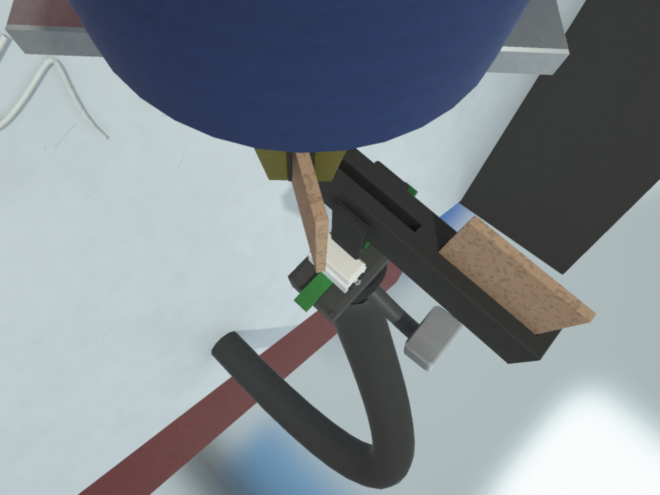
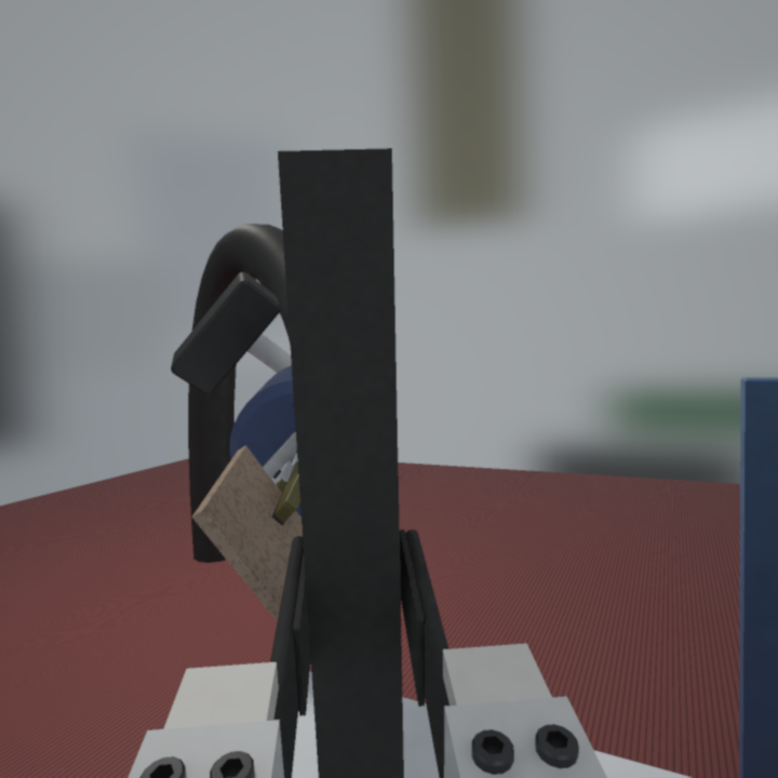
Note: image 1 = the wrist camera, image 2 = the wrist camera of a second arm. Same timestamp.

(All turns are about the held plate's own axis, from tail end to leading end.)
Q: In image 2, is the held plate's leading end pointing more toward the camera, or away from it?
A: Toward
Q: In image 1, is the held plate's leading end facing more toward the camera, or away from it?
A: Away
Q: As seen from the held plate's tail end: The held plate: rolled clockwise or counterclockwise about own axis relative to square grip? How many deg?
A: Counterclockwise, 14.4°
